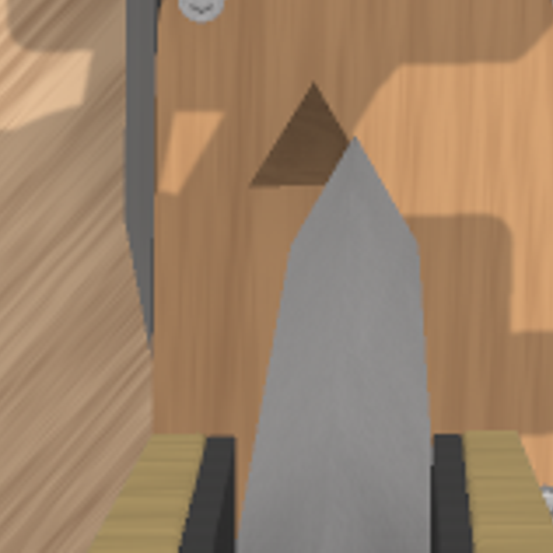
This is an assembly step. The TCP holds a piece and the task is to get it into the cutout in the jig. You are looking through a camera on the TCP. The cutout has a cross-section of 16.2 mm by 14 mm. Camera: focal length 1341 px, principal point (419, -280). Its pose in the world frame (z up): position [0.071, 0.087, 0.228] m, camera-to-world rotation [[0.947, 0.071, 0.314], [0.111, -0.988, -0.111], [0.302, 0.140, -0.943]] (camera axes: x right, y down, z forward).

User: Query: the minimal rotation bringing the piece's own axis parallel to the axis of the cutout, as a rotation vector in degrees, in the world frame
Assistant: [7, 8, 1]

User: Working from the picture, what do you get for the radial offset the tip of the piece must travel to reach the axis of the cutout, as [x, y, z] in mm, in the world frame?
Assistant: [-5.0, 3.4, -0.8]

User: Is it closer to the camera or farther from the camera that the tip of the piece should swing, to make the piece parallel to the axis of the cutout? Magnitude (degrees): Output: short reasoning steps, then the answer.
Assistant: Tip at (354, 208)
50 mm back along its center line: (341, 417)
If it were straight, that would be at (410, 494)
The difference has a component of 83.8 px closer to the camera
At about 10.45 px/mm, that's 83.8 / 10.45 = 8.0 mm
Its rear end leans asin(8.0 / 50) = 9° that way, so its tip points farther from the camera
Final answer: Closer, 9°

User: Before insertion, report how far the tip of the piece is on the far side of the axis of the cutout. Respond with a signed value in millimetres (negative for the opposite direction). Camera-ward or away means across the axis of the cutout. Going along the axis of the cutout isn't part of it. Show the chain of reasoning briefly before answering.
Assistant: Tip at (354, 208), cutout at (312, 150)
Gap along the axis ≈ 8.2 mm
Pushed straight in, it lands at (348, 177)
Its miss has a component of 33.2 px farther from the camera
Scale that way ≈ 7.28 px/mm
Offset = 33.2 / 7.28 = 4.6 mm
Final answer: +4.6

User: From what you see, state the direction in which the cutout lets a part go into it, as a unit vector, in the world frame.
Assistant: [0.16, 0.01, -0.99]

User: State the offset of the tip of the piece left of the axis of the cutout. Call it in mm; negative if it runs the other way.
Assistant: -4.1

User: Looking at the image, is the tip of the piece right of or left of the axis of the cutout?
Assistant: Right

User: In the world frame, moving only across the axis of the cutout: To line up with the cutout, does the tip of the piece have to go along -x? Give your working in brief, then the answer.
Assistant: Move right ≈ -4.1 mm, along [0.95, 0.26, 0.16]
Move farther from the camera ≈ -4.6 mm, along [0.26, -0.97, 0.03]
x: -4.1 × 0.95 + -4.6 × 0.26 = -5.1 mm
Final answer: Yes

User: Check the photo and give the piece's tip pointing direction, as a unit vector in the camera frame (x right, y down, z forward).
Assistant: [-0.03, 0.00, 1.00]
